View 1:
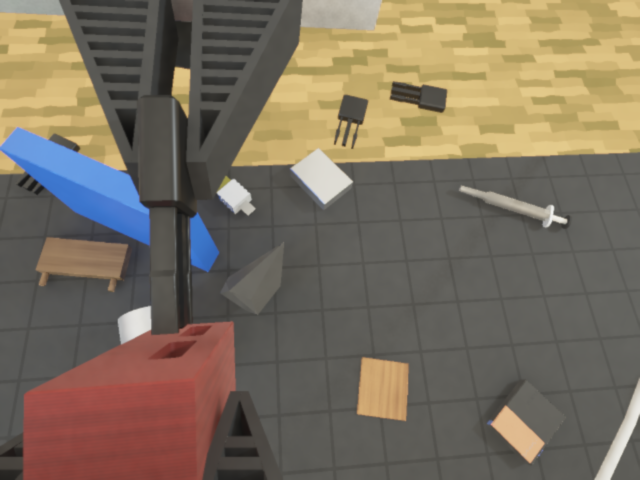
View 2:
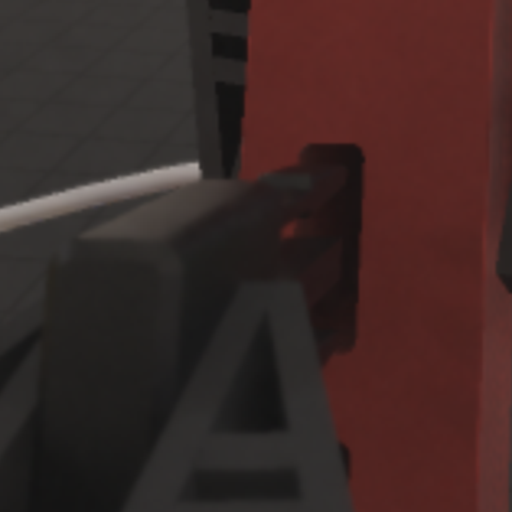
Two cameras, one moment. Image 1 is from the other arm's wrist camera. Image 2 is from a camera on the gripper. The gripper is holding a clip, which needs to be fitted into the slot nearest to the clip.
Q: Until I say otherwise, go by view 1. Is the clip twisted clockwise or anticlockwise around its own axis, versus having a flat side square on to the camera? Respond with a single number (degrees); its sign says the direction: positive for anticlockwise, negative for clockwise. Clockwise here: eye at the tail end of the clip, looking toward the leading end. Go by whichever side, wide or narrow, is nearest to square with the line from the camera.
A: -13
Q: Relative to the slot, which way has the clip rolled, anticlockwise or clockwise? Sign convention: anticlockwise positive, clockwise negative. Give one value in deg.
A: 0
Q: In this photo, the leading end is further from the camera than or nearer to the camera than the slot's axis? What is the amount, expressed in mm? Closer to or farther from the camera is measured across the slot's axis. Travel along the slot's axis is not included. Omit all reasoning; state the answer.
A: Nearer, 0.2 mm
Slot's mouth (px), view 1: [174, 349]
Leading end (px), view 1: [173, 328]
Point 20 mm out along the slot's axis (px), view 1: [172, 259]
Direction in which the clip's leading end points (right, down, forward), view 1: [0.05, 1.00, -0.08]
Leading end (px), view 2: [315, 256]
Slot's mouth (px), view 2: [326, 248]
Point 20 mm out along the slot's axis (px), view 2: [266, 300]
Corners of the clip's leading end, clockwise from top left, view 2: [292, 164], [347, 165], [338, 349], [282, 348]
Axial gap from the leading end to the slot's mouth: 4.6 mm
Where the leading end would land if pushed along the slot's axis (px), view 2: [327, 245]
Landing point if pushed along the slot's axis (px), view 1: [174, 349]
